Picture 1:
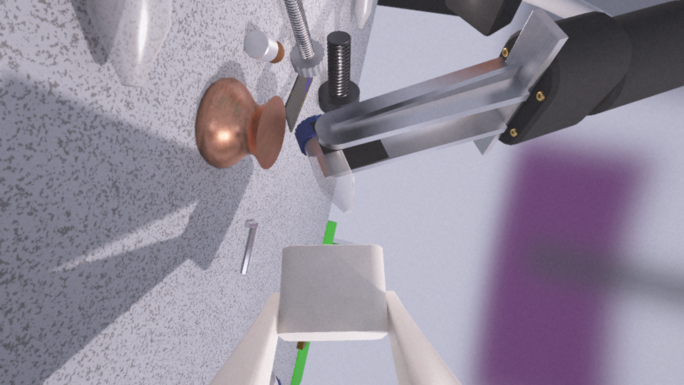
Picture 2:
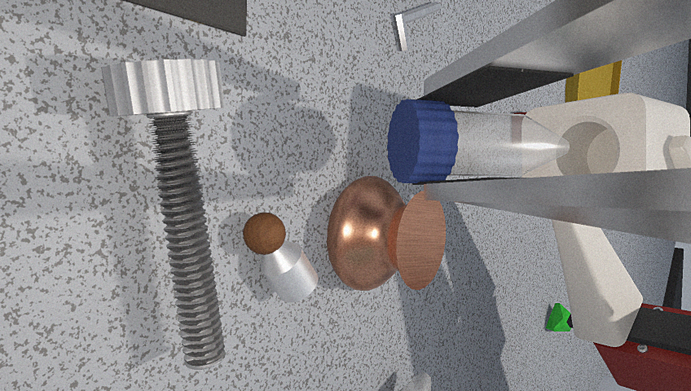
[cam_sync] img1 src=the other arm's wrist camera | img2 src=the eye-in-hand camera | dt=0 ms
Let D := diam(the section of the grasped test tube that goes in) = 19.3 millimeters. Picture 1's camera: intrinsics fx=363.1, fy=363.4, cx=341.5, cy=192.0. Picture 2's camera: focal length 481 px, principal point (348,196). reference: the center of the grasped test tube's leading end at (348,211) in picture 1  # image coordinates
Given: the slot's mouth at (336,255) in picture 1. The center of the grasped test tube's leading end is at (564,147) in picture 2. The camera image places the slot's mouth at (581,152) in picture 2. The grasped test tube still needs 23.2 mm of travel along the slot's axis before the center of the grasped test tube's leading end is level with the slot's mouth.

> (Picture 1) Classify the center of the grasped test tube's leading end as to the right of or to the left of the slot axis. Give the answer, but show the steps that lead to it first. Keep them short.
Tip at (348,211), slot at (336,255)
Gap along the axis ≈ 23.2 mm
Pushed straight in, it lands at (350,255)
Its miss has a component of 13.6 px to the right
Scale that way ≈ 2.05 px/mm
Offset = 13.6 / 2.05 = 6.6 mm
=> Right
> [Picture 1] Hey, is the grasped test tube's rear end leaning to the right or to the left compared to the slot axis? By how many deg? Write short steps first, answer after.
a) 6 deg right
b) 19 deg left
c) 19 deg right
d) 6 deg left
Tip at (348,211)
30 mm back along its center line: (329,165)
If it were straight, that would be at (347,162)
The difference has a component of 17.8 px to the left
At about 1.81 px/mm, that's 17.8 / 1.81 = 9.8 mm
Its rear end leans asin(9.8 / 30) = 19° that way, so its tip points to the right
=> b
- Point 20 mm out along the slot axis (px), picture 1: (336,217)
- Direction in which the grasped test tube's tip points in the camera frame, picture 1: [0.35, 0.84, -0.42]
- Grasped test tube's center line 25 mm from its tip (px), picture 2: (496,144)
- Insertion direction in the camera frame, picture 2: [0.81, 0.00, 0.59]
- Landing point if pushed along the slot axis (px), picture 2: (600,151)
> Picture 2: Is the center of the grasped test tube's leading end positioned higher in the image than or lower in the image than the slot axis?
Higher
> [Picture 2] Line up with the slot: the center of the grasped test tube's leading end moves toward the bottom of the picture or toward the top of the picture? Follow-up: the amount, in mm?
1.1 mm down
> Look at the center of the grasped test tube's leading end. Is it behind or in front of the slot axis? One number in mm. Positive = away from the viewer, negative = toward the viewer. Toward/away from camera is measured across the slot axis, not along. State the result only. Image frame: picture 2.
-6.5
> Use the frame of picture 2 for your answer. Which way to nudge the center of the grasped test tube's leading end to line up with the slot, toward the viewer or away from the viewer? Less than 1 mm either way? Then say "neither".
Away
